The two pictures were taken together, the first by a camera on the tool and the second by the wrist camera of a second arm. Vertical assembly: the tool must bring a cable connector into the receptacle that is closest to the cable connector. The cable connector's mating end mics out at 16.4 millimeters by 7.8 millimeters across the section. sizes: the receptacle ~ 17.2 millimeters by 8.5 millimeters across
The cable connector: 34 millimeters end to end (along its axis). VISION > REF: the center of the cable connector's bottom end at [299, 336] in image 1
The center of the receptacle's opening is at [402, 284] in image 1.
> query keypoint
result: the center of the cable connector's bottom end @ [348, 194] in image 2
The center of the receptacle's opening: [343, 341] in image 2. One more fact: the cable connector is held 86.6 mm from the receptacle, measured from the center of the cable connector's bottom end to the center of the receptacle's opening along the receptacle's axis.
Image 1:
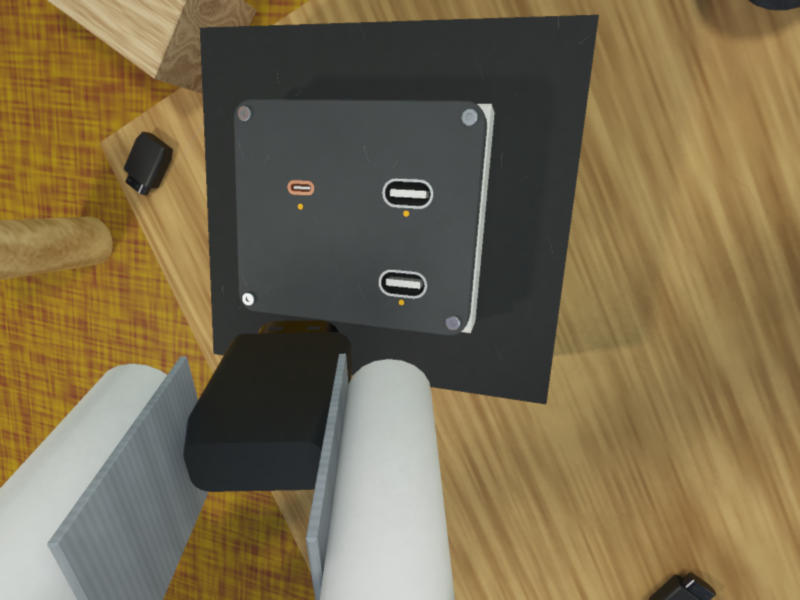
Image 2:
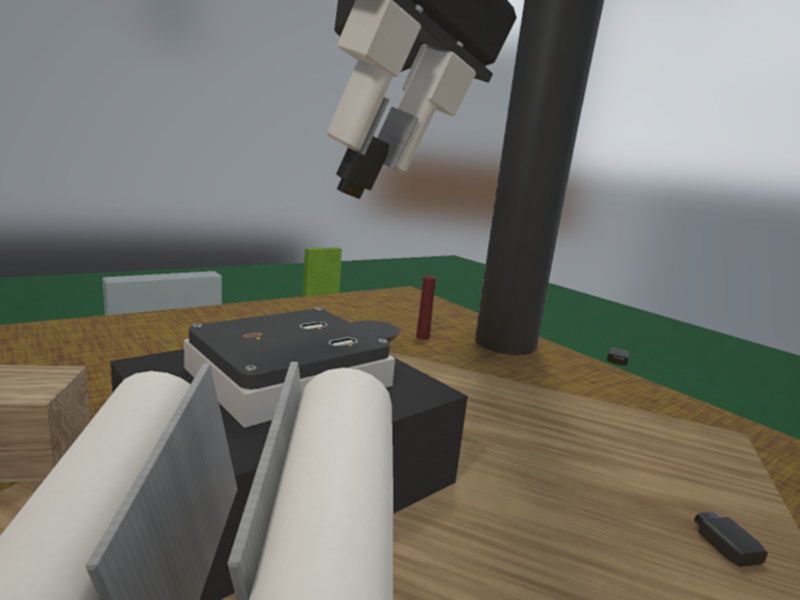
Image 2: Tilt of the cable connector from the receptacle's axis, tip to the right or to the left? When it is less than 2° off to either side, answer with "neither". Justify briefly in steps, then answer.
Tip at [348, 194]
30 mm back along its center line: [371, 144]
If it were straight, that would be at [351, 138]
The difference has a component of 19.8 px to the right
At about 1.84 px/mm, that's 19.8 / 1.84 = 10.8 mm
Its rear end leans asin(10.8 / 30) = 21° that way, so its tip points to the left
Answer: Left
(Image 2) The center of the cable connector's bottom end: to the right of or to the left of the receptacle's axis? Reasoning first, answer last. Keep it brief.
Tip at [348, 194], receptacle at [343, 341]
Gap along the axis ≈ 86.6 mm
Pushed straight in, it lands at [339, 339]
Its miss has a component of 4.2 px to the left
Scale that way ≈ 1.66 px/mm
Offset = 4.2 / 1.66 = 2.5 mm
Answer: Left
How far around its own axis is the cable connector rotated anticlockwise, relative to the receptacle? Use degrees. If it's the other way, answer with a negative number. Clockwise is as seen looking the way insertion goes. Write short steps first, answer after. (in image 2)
Across its tip, its midline runs from [337, 190] to [358, 198]
Matched to the receptacle, that would run from [337, 189] to [358, 198]
So it's rolled about 2° anticlockwise
Answer: 2
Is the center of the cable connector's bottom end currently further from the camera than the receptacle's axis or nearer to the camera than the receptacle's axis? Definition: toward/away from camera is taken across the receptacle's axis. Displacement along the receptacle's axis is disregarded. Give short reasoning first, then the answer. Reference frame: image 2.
Image 2: tip at [348, 194], receptacle at [343, 341]
Image 1: tip at [299, 336], receptacle at [402, 284]
Let g be the gap along the axis, d the offset away from image 2's camera, and s the offset to the right in image 2
s ≈ -2.6 mm
In image 2 it looks 82.5 mm out along the axis: 0.94 g + 0.35 d = 82.5
In image 1 it looks 23.0 mm out along the axis: 0.3 g - 0.93 d - 0.23 s = 23.0
Solving: g = 86.4 mm, d = 3.8 mm
Answer: Further
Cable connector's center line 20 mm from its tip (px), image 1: [278, 400]
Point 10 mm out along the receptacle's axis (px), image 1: [395, 288]
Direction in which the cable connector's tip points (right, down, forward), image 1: [-0.01, -0.46, 0.89]
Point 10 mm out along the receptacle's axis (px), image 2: [344, 325]
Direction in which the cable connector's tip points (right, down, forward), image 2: [-0.44, 0.86, 0.25]
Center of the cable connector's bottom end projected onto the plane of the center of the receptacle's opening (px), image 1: [403, 271]
